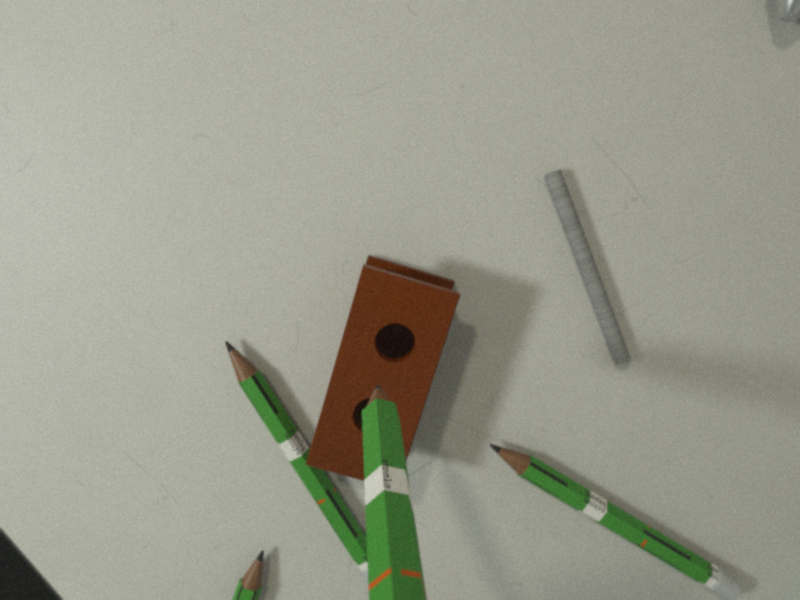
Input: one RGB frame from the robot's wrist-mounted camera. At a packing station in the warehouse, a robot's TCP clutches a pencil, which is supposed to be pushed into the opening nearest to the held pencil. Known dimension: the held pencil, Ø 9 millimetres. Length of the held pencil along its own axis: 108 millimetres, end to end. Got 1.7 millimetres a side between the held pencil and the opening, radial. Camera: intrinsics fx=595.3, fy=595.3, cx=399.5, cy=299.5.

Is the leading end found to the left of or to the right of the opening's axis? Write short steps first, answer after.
Leading end at (378, 386), opening at (394, 342)
Gap along the axis ≈ 32.2 mm
Pushed straight in, it lands at (383, 350)
Its miss has a component of 10.7 px to the left
Scale that way ≈ 3.28 px/mm
Offset = 10.7 / 3.28 = 3.3 mm
Final answer: Left
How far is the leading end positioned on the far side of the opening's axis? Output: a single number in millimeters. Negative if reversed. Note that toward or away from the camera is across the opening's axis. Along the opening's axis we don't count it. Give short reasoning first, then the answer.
Leading end at (378, 386), opening at (394, 342)
Gap along the axis ≈ 32.2 mm
Pushed straight in, it lands at (383, 350)
Its miss has a component of 8.5 px further from the camera
Scale that way ≈ 3.17 px/mm
Offset = 8.5 / 3.17 = 2.7 mm
Final answer: 2.7
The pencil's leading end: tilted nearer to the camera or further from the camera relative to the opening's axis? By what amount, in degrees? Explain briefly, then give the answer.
Leading end at (378, 386)
50 mm back along its center line: (390, 519)
If it were straight, that would be at (363, 487)
The difference has a component of 31.7 px further from the camera
At about 5.32 px/mm, that's 31.7 / 5.32 = 6.0 mm
Its rear end leans asin(6.0 / 50) = 7° that way, so its leading end points nearer to the camera
Final answer: 7 degrees nearer
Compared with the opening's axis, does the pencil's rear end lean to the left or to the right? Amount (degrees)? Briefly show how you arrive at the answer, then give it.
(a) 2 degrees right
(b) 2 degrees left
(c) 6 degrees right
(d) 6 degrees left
Leading end at (378, 386)
50 mm back along its center line: (390, 519)
If it were straight, that would be at (363, 487)
The difference has a component of 31.1 px to the right
At about 5.84 px/mm, that's 31.1 / 5.84 = 5.3 mm
Its rear end leans asin(5.3 / 50) = 6° that way, so its leading end points to the left
Final answer: c
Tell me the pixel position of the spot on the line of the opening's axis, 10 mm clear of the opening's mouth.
(394, 352)
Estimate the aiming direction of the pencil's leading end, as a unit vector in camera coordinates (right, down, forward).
[-0.08, -0.32, 0.94]
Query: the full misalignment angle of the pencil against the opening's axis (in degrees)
9
